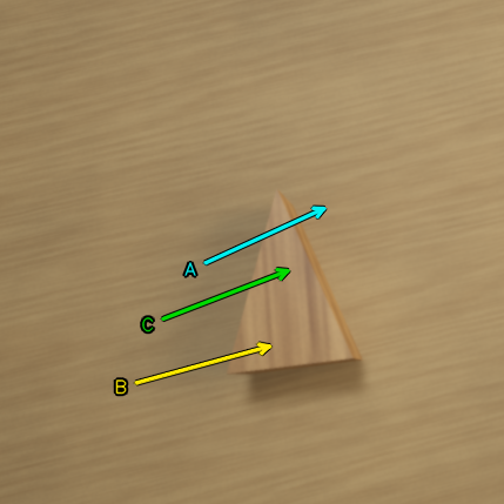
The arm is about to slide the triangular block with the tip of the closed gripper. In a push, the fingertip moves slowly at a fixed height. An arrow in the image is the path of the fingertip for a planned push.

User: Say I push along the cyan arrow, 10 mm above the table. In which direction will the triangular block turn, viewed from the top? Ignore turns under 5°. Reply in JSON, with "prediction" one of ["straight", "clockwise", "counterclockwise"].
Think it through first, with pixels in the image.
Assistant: The push goes from (205, 262) to (323, 208).
In the image, it goes mostly right.
The center of mass is at (293, 308).
The push's line passes above the center of mass.
Pushing right, above the center of mass, turns it clockwise.
Answer: {"prediction": "clockwise"}
